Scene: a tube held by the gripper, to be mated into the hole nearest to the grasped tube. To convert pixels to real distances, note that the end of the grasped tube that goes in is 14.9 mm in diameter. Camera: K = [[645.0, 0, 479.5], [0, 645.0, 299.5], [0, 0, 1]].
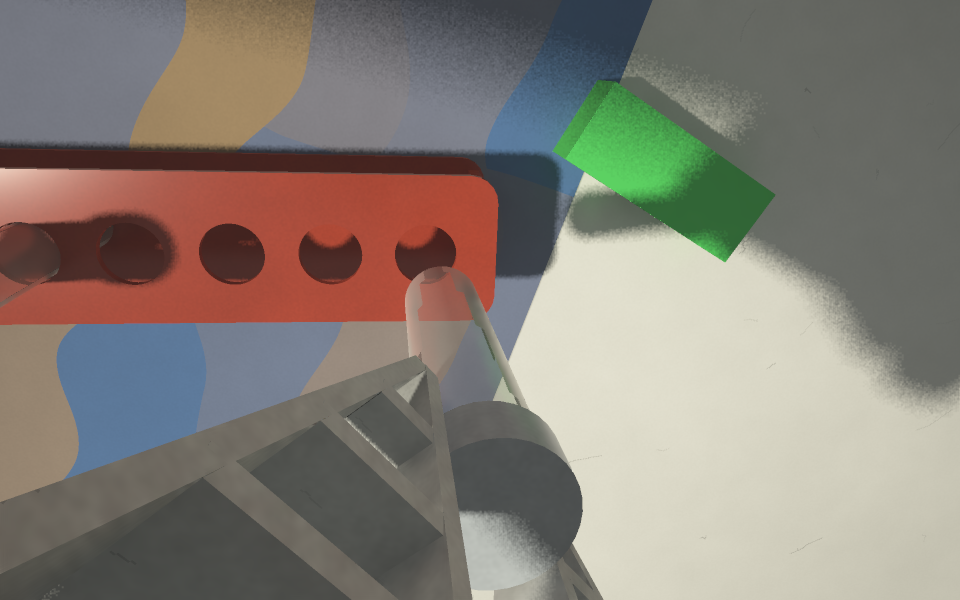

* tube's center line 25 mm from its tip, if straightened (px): (448,350)

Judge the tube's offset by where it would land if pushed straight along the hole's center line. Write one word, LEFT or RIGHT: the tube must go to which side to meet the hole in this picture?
LEFT

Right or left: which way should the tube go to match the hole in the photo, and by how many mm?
Left, 2.3 mm
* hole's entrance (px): (425,255)
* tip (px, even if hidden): (441,300)

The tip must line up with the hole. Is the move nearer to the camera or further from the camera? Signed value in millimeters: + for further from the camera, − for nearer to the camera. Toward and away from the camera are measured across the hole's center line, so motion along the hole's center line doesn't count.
0.3
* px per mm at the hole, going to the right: 3.9

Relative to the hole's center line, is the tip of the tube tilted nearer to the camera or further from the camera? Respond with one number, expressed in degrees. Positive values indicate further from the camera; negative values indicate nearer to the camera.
3

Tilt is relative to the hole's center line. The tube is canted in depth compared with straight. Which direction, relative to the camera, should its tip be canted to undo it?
Toward the camera
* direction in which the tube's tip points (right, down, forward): [-0.13, -0.30, 0.94]
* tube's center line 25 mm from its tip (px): (452,343)

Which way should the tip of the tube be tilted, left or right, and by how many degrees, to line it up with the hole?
Right, 2 degrees

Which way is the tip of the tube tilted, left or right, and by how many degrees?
Left, 2 degrees
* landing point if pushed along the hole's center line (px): (434,253)
